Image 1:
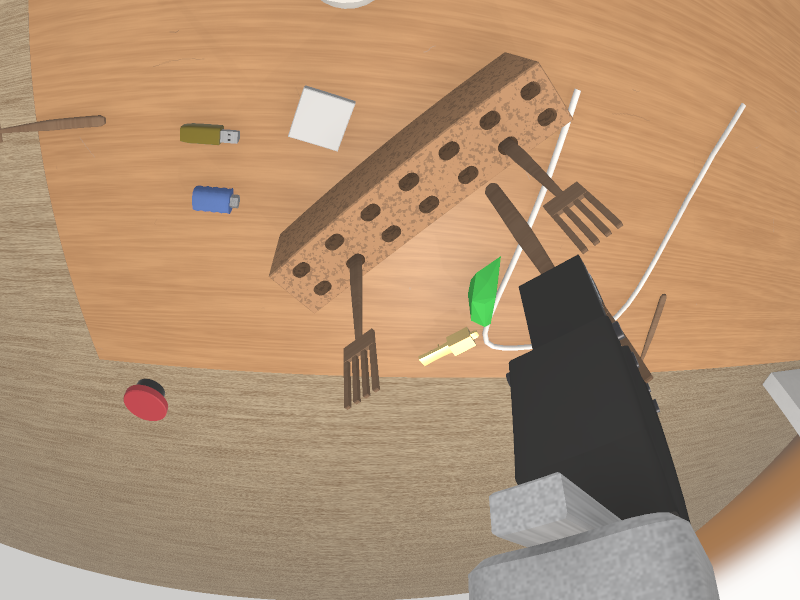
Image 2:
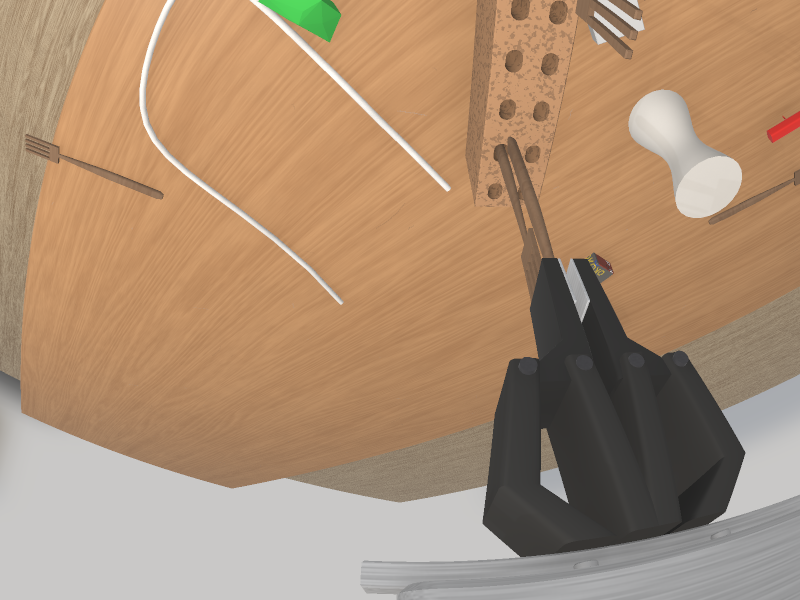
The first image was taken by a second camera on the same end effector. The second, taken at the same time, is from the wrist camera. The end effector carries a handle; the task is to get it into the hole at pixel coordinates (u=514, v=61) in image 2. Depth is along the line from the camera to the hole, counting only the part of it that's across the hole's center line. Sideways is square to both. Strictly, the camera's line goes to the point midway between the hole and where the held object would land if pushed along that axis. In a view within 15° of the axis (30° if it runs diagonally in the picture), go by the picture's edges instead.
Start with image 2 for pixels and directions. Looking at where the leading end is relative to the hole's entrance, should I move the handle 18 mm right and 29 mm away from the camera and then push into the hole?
Not yet. That move goes the wrong way. Roll the handle 7.1 deg clockwise, as seen from its tail end. Move the handle 18 mm right and 29 mm toward the camera. Then slide it straight in.
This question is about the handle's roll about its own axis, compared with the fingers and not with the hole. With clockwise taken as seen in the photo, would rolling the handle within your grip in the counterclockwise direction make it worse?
Yes
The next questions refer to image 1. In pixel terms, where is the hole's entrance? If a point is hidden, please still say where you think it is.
(429, 204)
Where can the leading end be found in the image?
(489, 186)
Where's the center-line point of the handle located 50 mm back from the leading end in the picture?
(521, 230)
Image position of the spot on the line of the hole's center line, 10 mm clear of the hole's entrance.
(432, 211)
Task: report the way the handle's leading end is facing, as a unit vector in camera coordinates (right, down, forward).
[-0.09, -0.59, 0.81]
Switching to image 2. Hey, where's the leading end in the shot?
(510, 140)
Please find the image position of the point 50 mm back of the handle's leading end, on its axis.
(532, 206)
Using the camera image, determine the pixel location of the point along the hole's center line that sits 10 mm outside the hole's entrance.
(518, 69)
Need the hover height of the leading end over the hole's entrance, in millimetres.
23 mm
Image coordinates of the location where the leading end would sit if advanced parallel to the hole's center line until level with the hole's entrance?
(502, 118)
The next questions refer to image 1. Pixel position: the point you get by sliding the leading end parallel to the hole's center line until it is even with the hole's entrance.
(478, 172)
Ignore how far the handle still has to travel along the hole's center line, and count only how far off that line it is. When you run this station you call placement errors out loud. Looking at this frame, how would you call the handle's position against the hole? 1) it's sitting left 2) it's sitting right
2
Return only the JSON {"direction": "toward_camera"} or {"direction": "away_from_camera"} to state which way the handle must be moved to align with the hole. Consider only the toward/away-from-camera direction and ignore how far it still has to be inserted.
{"direction": "away_from_camera"}
